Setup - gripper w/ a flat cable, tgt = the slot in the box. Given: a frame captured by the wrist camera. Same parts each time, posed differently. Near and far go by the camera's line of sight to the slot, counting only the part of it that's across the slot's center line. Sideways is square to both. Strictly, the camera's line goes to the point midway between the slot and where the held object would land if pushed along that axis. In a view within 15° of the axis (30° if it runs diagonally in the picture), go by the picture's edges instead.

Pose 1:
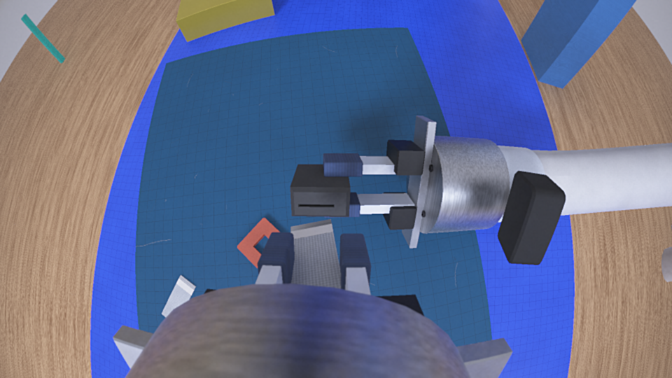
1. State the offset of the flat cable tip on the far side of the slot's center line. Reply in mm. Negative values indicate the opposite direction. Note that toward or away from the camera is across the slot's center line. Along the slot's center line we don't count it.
-4.8
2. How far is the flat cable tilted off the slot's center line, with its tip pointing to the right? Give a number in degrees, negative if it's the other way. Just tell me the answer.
-7
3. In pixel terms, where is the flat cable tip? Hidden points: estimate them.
(310,223)
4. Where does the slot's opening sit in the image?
(316,205)
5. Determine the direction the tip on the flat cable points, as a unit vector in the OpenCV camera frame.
[-0.12, -0.49, 0.86]

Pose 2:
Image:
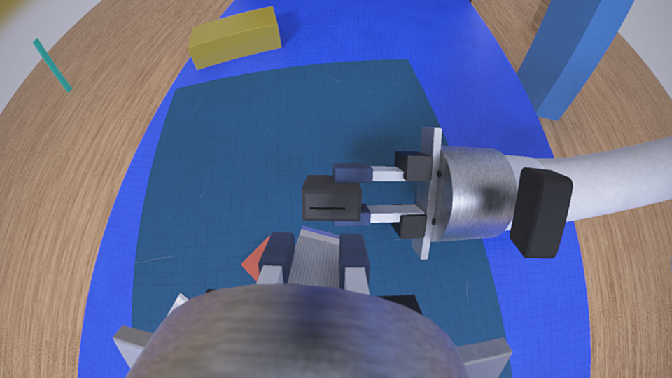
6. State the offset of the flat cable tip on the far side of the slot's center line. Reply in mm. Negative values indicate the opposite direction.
3.6
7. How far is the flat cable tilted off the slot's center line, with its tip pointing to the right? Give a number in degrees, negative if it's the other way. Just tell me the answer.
3
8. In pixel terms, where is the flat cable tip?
(321,231)
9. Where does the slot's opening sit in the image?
(327,208)
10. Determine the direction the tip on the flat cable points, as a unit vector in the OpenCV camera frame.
[0.04, -0.31, 0.95]

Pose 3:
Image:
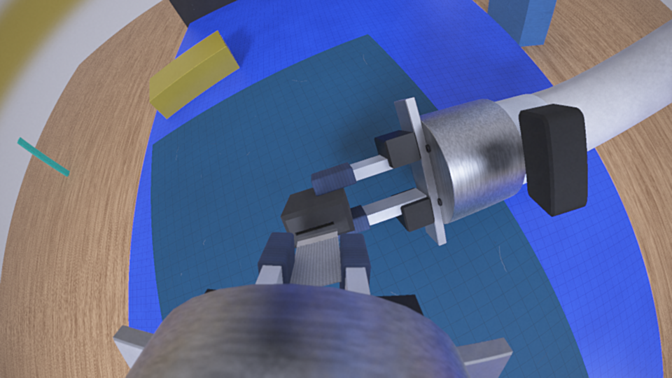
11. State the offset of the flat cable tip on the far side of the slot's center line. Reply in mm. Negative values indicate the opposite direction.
0.2
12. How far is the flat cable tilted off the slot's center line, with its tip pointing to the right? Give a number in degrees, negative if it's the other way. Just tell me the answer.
-1
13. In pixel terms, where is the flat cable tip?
(317,234)
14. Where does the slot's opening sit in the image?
(314,228)
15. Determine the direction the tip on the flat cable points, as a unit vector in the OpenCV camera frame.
[-0.04, -0.25, 0.97]

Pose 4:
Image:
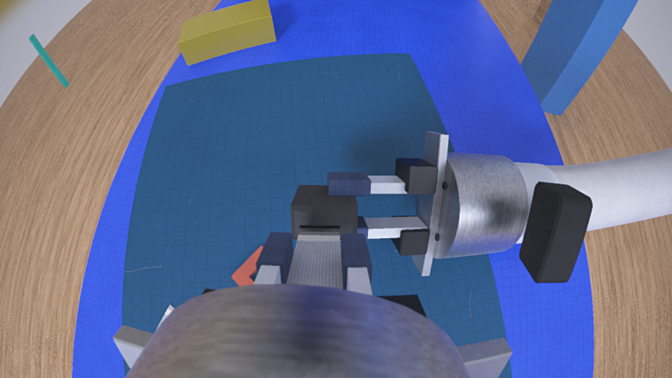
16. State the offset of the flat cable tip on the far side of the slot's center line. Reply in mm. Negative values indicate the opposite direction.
0.0
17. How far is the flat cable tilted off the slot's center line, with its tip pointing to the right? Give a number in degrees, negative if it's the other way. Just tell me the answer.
0
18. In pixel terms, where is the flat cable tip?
(319,232)
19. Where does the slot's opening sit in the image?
(319,227)
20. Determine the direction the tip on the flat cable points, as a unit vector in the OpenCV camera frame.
[-0.01, -0.28, 0.96]

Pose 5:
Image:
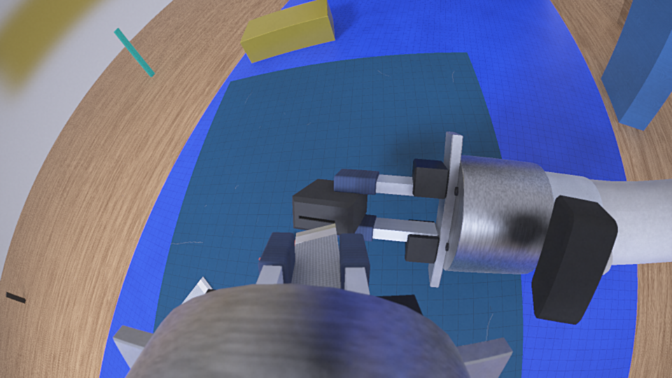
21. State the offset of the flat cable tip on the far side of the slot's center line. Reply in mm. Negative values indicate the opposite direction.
-3.2
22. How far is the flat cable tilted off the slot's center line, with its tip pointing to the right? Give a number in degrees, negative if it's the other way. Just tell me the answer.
-19
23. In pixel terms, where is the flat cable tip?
(315,229)
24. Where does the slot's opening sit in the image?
(316,219)
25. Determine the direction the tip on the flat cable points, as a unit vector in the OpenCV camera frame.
[-0.06, -0.37, 0.93]

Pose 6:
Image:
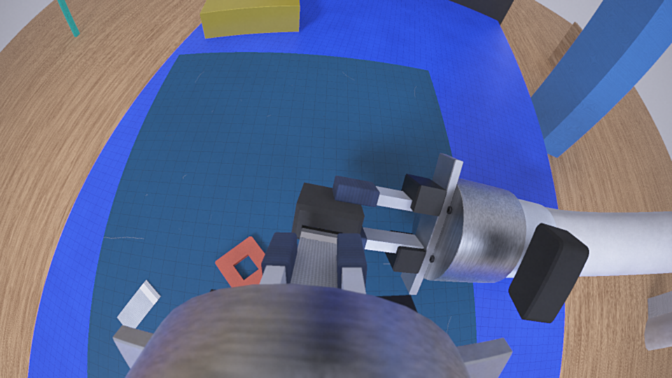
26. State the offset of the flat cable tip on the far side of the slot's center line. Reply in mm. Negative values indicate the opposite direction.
0.0
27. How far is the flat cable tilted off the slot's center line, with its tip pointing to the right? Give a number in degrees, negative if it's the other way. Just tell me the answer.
0
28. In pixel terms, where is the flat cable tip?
(321,232)
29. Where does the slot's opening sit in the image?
(322,230)
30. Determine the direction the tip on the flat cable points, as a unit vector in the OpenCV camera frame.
[-0.01, -0.29, 0.96]

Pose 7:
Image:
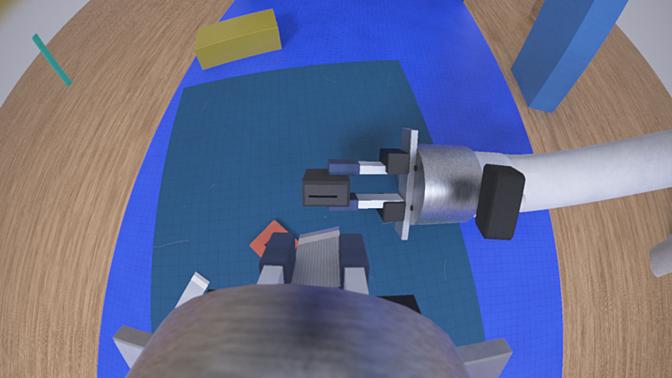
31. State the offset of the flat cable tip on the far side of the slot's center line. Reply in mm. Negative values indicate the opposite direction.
-3.9
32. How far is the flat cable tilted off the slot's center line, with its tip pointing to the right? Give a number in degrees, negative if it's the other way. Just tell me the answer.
-1
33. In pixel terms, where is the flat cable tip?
(319,231)
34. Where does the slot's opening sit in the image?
(322,196)
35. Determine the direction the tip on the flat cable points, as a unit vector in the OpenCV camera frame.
[-0.03, -0.31, 0.95]

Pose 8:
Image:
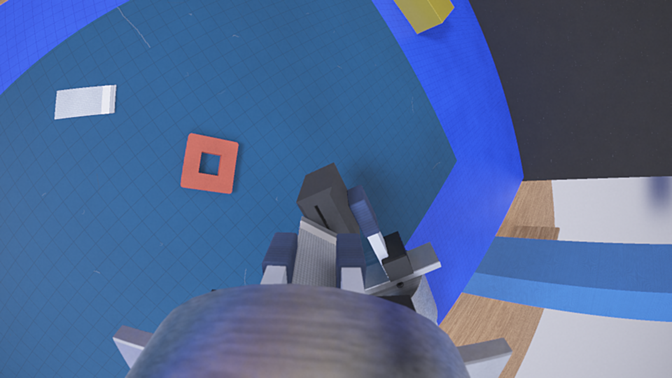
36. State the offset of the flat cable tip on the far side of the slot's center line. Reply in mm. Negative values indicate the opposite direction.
1.1
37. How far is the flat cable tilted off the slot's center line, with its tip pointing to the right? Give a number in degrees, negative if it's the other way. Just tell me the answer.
-2
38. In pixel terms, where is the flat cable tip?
(319,225)
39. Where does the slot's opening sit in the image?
(325,223)
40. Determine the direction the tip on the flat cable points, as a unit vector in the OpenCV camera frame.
[0.00, -0.44, 0.90]
